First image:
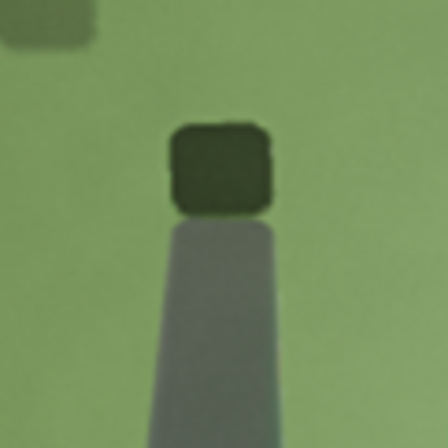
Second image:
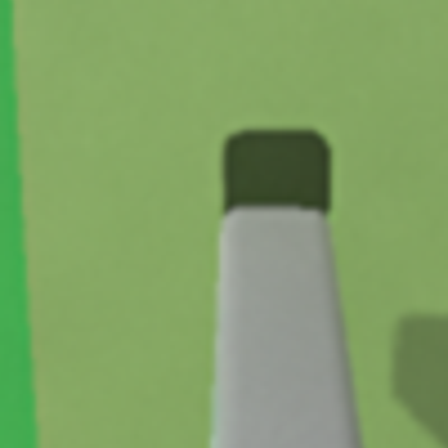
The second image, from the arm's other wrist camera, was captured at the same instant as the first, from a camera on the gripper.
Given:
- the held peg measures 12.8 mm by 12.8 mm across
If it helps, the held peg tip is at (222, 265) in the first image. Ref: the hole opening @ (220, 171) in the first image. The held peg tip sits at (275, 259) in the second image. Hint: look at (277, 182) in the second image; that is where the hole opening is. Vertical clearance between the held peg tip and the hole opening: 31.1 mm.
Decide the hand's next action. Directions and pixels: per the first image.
Twist the held peg 2° counterclockwise, as seen from its back end. Then slide it straight in.
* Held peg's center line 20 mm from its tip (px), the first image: (219, 344)
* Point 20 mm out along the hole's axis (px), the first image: (221, 227)
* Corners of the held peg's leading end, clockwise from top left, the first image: (174, 221), (271, 223), (269, 309), (175, 307)
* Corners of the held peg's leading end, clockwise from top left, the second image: (226, 211), (326, 213), (322, 307), (224, 304)
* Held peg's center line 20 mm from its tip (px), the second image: (278, 321)
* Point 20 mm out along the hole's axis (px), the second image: (275, 230)
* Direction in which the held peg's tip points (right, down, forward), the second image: [-0.03, -0.32, 0.95]
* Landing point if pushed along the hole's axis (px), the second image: (277, 181)
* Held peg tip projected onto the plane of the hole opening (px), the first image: (220, 173)
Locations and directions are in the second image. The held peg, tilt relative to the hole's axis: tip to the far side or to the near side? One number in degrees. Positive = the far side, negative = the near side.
1
